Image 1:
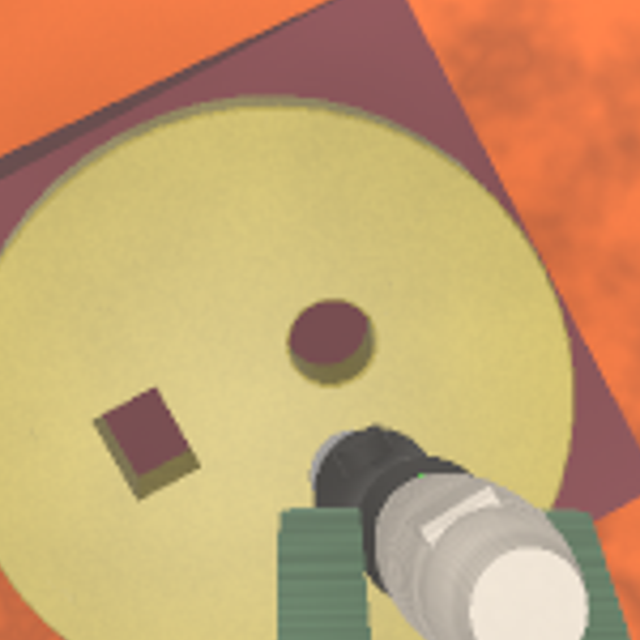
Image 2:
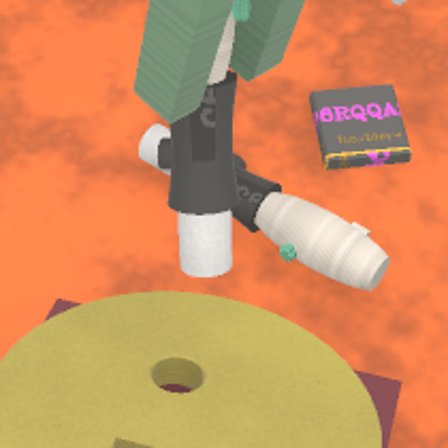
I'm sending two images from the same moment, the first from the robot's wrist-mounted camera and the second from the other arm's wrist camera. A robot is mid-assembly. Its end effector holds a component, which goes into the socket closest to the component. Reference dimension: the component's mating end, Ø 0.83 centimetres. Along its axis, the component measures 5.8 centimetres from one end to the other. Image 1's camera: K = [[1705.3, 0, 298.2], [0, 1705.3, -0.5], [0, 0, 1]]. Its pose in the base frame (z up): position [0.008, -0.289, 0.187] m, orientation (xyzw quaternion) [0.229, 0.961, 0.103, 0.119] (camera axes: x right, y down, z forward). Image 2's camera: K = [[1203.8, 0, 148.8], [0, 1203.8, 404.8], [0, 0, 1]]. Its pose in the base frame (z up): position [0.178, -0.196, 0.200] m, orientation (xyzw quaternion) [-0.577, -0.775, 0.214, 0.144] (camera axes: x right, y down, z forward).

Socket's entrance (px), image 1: (332, 343)
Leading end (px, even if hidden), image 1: (352, 474)
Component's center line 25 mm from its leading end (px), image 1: (411, 519)
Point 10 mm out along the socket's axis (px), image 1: (342, 373)
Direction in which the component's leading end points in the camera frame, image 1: [-0.16, 0.13, 0.98]
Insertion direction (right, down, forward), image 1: [-0.09, -0.12, 0.99]
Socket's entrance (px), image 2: (177, 373)
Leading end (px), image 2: (206, 267)
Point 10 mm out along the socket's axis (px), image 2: (182, 329)
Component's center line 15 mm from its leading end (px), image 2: (202, 177)
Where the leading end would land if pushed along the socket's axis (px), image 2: (191, 388)
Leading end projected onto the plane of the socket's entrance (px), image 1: (323, 380)
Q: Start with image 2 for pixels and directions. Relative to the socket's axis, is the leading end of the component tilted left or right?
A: Right
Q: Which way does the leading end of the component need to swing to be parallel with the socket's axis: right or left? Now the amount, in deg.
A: 8.2° left
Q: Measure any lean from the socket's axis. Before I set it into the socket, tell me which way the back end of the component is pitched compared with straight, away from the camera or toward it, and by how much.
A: Away from the camera by 12.0°
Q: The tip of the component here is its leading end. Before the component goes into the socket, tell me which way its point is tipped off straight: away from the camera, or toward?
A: Toward
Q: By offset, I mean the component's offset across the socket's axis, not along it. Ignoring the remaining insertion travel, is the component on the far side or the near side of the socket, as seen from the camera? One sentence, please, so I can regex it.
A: It is on the near side.
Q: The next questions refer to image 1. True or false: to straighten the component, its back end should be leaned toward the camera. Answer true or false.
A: false
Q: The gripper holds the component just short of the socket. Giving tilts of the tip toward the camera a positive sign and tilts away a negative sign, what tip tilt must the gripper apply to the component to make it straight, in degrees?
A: +12.1°
